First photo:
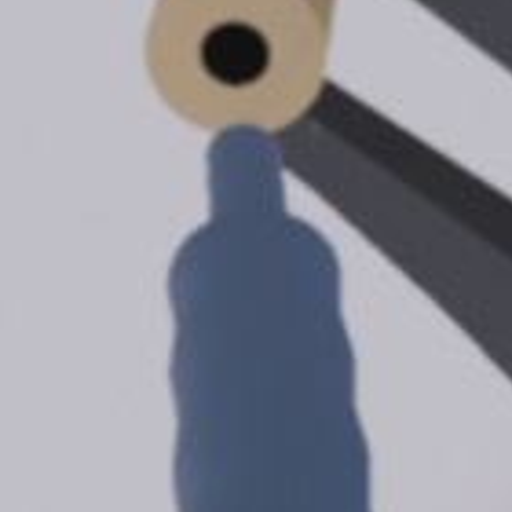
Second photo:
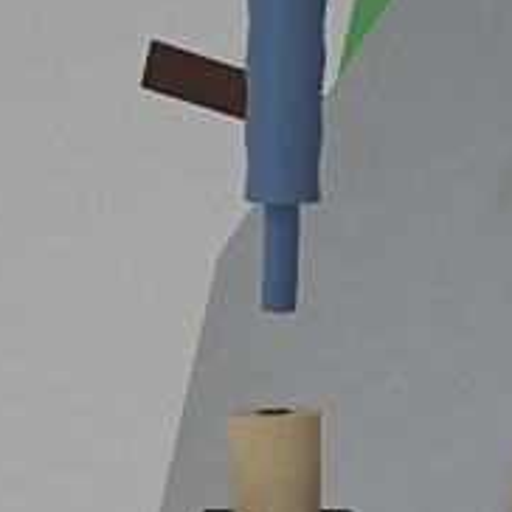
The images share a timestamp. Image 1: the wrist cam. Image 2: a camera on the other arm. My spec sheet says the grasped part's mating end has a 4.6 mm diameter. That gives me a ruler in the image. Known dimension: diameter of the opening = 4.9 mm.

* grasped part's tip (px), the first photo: (243, 154)
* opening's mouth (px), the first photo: (235, 54)
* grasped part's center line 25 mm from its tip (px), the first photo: (266, 408)
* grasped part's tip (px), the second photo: (279, 309)
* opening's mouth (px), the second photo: (274, 412)
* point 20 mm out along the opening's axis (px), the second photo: (272, 261)
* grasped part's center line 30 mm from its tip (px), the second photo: (285, 60)
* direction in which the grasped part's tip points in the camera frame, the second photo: [-0.01, 0.92, 0.38]
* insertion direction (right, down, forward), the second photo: [0.02, 0.97, 0.23]
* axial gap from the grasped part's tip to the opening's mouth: 13.8 mm
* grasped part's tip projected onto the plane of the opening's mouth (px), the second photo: (280, 413)
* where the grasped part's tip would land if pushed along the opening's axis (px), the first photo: (263, 64)

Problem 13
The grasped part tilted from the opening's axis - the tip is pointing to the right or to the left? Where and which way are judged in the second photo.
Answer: left

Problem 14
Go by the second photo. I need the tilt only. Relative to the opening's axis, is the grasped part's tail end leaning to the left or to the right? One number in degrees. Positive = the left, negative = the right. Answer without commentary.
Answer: -2

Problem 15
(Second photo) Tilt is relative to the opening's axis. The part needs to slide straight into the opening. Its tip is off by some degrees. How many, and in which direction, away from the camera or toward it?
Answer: 9 degrees, away from the camera.

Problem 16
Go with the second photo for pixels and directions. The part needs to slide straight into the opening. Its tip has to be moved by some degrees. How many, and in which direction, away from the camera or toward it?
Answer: 9 degrees, toward the camera.

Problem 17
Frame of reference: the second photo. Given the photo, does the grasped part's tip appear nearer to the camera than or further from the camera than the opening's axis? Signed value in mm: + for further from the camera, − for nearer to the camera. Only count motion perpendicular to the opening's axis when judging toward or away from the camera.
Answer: -1.8

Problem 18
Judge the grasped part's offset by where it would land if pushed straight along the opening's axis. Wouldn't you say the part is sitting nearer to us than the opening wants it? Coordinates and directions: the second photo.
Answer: Yes
